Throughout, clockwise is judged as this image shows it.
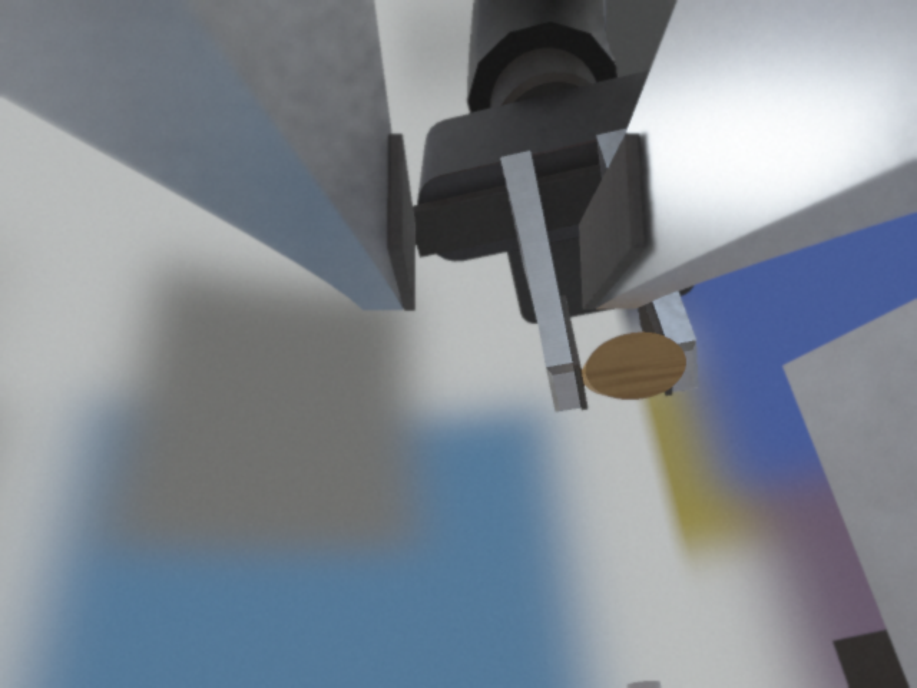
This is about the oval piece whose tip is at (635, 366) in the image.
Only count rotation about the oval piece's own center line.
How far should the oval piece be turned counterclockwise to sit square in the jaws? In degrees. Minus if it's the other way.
+1
